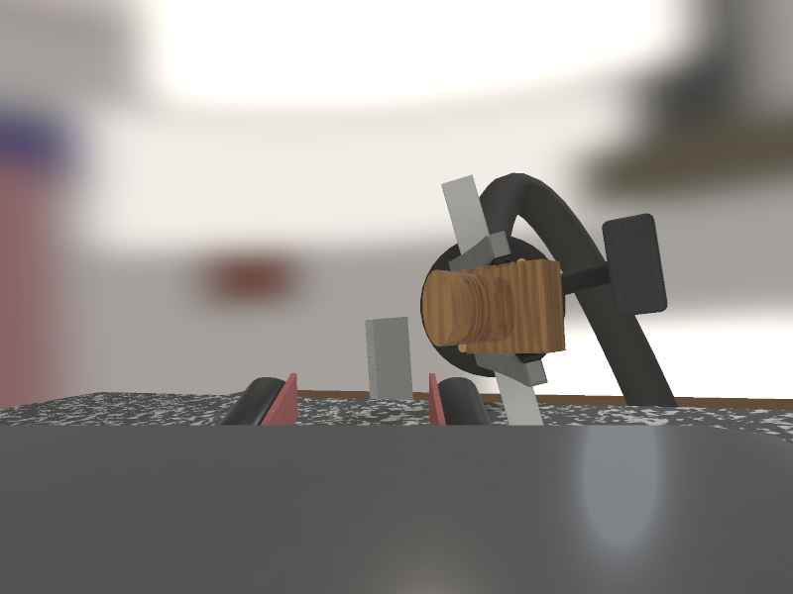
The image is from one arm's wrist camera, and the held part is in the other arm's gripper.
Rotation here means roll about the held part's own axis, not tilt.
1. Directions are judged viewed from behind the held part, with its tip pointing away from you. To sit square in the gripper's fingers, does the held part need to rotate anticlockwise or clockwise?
clockwise

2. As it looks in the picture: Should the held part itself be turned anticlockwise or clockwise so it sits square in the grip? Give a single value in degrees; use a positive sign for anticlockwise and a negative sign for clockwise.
9

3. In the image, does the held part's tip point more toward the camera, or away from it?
toward

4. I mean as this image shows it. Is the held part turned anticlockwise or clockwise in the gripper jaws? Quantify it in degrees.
clockwise, 9 degrees
